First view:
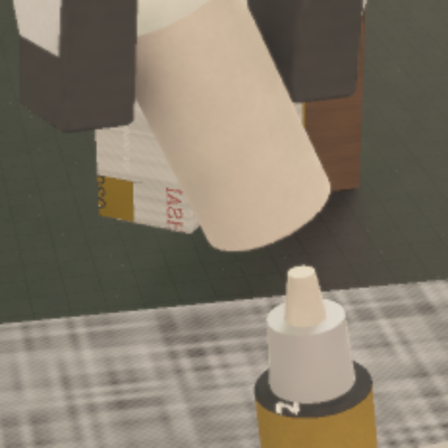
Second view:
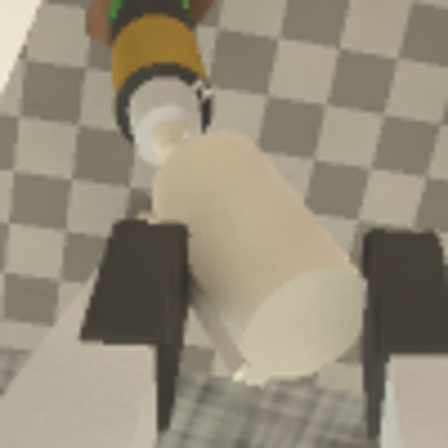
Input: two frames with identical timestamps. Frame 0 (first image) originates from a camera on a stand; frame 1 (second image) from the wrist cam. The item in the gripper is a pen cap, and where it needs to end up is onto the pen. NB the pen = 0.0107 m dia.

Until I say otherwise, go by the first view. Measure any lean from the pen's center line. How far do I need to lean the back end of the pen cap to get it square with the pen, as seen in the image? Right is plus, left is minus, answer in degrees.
18°
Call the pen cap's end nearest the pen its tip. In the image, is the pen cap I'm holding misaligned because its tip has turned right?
Yes
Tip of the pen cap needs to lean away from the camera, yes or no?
No
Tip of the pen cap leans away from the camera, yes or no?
Yes
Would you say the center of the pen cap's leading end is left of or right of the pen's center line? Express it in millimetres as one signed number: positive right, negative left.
-3
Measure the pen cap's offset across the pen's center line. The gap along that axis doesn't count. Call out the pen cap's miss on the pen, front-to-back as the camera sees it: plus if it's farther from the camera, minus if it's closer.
-3 mm
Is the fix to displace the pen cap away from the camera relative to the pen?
Yes
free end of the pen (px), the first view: [301, 272]
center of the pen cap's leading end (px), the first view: [269, 212]
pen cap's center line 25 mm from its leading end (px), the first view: [179, 30]
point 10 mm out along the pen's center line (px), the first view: [293, 197]
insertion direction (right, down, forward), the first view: [0.13, 0.88, 0.45]
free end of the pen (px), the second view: [171, 156]
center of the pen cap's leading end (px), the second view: [208, 182]
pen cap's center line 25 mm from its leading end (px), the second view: [293, 303]
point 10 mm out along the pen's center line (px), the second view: [177, 190]
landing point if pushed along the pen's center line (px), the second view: [200, 150]
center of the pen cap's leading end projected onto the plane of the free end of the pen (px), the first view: [277, 284]
